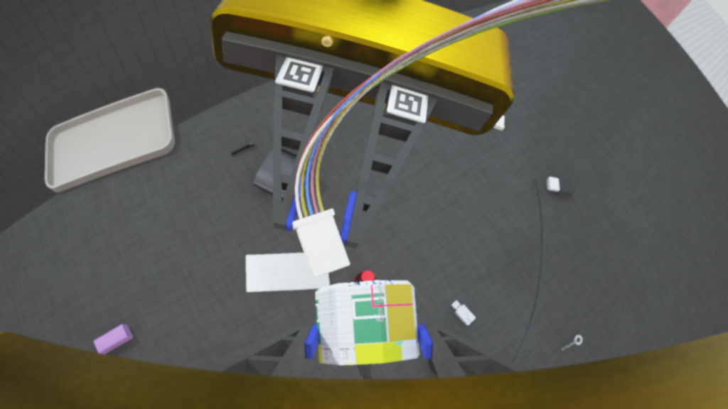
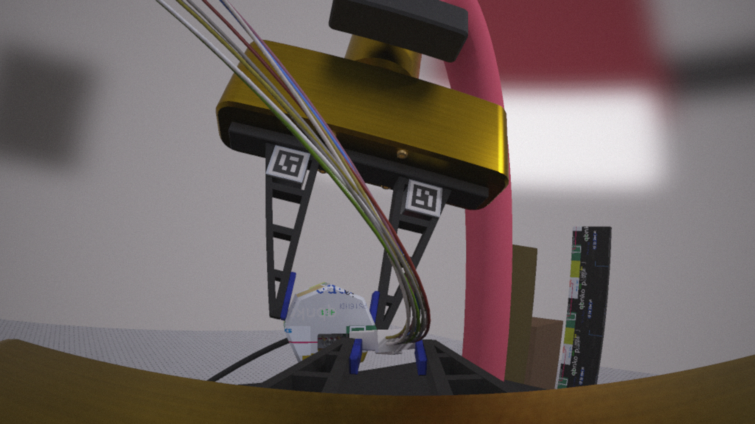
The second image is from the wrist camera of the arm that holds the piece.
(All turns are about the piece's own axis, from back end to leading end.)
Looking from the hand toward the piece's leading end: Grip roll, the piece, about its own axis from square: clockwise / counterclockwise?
counterclockwise
